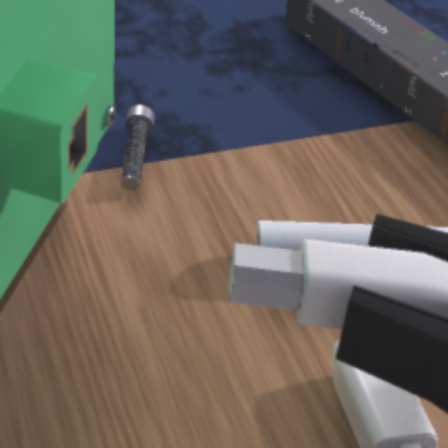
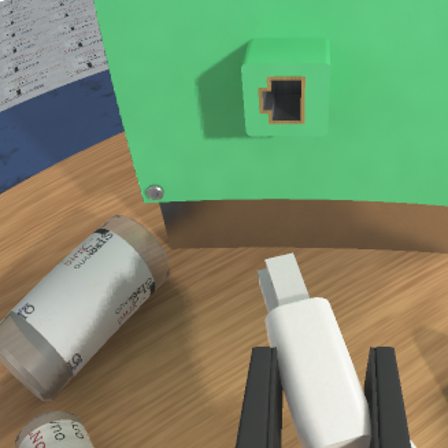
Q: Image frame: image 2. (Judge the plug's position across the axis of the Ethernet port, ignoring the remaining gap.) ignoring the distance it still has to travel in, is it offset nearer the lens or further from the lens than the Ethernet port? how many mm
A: further from the lens, 25 mm
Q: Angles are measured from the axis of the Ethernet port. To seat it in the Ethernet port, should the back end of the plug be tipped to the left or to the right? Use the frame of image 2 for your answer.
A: left
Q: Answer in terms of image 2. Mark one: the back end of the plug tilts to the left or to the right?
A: right
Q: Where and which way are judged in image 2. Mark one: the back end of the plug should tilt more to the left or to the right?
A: left
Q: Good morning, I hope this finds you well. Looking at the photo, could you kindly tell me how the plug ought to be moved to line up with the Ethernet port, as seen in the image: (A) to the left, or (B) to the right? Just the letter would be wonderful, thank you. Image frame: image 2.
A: A
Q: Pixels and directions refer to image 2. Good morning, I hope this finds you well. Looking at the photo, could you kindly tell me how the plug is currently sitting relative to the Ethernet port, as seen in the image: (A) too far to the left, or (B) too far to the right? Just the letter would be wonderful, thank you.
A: B
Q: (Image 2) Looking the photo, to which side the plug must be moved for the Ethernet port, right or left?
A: Left
